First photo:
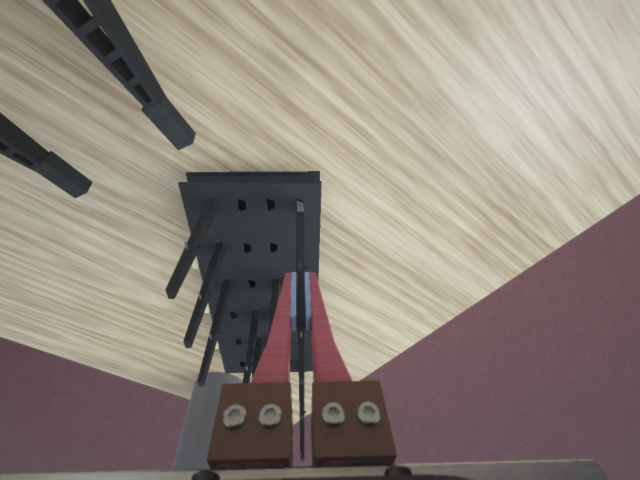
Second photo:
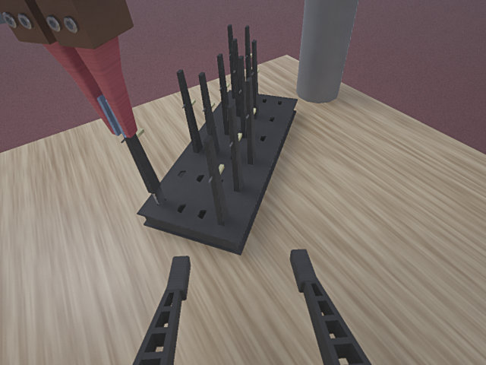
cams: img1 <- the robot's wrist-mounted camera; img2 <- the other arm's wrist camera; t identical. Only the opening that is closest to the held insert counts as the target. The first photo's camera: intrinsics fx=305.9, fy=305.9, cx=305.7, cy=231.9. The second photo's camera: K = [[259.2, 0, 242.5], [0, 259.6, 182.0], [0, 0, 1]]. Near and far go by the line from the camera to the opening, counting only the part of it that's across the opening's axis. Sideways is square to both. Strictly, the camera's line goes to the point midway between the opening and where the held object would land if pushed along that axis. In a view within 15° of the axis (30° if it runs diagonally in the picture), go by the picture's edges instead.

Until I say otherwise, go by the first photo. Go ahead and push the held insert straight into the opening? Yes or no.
Yes. It's lined up and straight, so push it straight in.
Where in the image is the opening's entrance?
(299, 204)
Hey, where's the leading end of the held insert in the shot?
(299, 206)
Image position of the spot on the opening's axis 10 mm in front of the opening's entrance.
(299, 213)
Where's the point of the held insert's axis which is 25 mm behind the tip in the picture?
(299, 229)
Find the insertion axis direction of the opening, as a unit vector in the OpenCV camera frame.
[-0.02, -0.55, 0.83]
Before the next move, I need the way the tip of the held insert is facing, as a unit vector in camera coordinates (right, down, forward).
[-0.02, -0.55, 0.83]
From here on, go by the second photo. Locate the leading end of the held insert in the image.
(160, 201)
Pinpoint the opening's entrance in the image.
(161, 202)
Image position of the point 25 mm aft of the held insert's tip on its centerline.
(150, 179)
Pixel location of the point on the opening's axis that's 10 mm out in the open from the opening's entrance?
(157, 194)
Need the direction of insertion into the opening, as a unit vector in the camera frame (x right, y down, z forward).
[0.05, 0.67, 0.74]
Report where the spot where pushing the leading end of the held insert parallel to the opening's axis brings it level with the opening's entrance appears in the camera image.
(161, 202)
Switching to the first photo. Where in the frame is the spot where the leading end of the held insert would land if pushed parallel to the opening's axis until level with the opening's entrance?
(299, 204)
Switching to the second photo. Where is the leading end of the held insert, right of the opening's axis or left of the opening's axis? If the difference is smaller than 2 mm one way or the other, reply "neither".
neither
